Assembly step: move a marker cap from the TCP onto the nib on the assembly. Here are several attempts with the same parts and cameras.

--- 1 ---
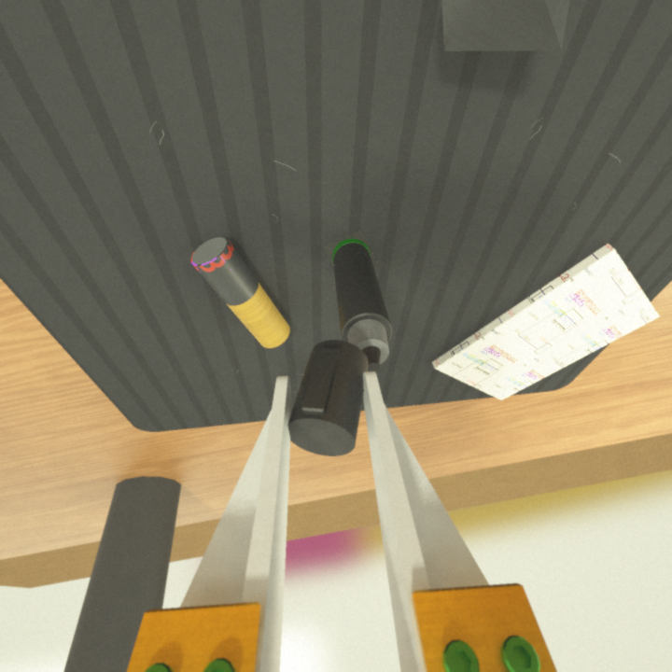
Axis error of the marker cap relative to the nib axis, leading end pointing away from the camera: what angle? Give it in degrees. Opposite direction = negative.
-4
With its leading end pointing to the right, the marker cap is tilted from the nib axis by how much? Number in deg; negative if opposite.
15
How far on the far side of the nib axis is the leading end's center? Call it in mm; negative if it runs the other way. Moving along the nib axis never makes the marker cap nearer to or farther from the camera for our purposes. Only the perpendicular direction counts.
-10.2
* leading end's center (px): (339, 359)
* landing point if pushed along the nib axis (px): (338, 350)
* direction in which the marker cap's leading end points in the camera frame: [0.19, -0.69, 0.70]

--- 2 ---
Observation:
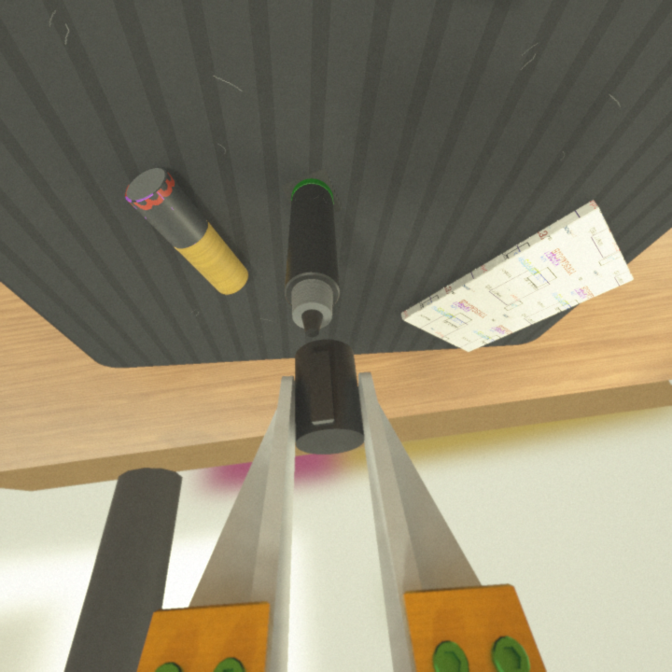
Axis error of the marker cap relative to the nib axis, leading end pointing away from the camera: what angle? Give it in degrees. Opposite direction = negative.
-3
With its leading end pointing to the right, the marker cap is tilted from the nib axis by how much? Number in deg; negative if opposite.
-2
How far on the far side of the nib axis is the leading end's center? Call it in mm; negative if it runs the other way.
2.0
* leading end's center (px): (324, 356)
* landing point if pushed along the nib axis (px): (323, 336)
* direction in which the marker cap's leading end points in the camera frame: [-0.08, -0.79, 0.60]
